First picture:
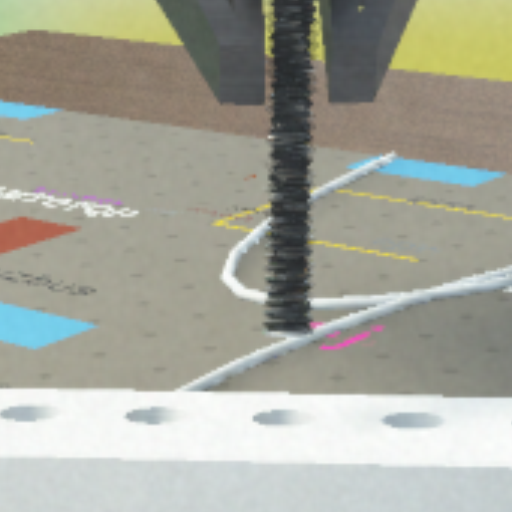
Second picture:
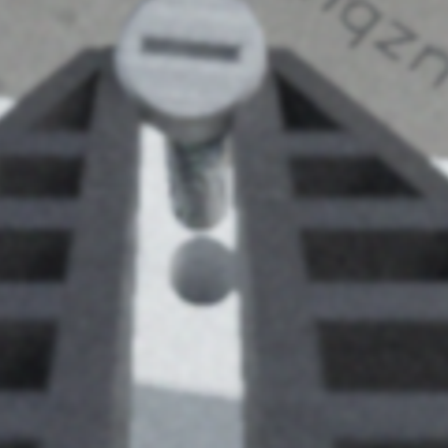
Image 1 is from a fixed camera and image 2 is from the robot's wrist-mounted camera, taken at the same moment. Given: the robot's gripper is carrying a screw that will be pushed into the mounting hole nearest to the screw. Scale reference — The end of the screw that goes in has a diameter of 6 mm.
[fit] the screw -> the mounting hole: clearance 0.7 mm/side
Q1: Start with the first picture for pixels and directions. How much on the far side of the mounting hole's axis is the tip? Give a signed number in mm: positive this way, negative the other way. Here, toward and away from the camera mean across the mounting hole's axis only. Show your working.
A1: The first picture: tip at [287, 335], mounting hole at [284, 418]
The second picture: tip at [200, 204], mounting hole at [202, 271]
Let g be the gap along the axis, d the offset away from the first picture's camera, and s the offset to the right in the first picture
s ≈ 0.5 mm
In the first picture it looks 9.3 mm out along the axis: 0.96 g + 0.27 d = 9.3
In the second picture it looks 6.1 mm out along the axis: 0.35 g - 0.94 d + 0.02 s = 6.1
Solving: g = 10.4 mm, d = -2.6 mm
So: -2.6
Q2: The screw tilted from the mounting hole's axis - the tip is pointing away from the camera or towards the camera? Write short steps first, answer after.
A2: If it were straight, the screw would be seen about 77° from end-on
It's seen about 84° from end-on
Its back end leans 84 - 77 = 7° away from the camera, so its tip points towards the camera
So: towards
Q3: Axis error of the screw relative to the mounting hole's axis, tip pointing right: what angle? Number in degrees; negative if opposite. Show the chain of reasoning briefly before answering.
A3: Tip at [287, 335]
30 mm back along its center line: [292, 58]
If it were straight, that would be at [286, 59]
The difference has a component of 5.3 px right
At about 9.28 px/mm, that's 5.3 / 9.28 = 0.6 mm
Its back end leans asin(0.6 / 30) = 1° that way, so its tip points left
So: -1
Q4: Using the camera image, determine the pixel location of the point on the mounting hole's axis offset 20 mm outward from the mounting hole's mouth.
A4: [283, 245]
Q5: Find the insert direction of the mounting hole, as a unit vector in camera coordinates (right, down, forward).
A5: [0.01, 0.94, 0.33]
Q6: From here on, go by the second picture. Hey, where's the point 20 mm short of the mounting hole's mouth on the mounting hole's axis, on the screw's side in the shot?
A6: [204, 190]
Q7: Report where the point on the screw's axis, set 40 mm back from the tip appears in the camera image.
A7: [190, 55]
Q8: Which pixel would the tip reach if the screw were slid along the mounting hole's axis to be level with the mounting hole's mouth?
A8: [199, 245]
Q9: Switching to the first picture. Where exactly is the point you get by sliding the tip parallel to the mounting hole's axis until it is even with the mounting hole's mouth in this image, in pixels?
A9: [288, 424]
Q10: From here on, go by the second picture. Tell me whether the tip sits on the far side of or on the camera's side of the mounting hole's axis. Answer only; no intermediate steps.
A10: far side
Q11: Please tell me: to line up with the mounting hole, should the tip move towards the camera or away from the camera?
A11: towards
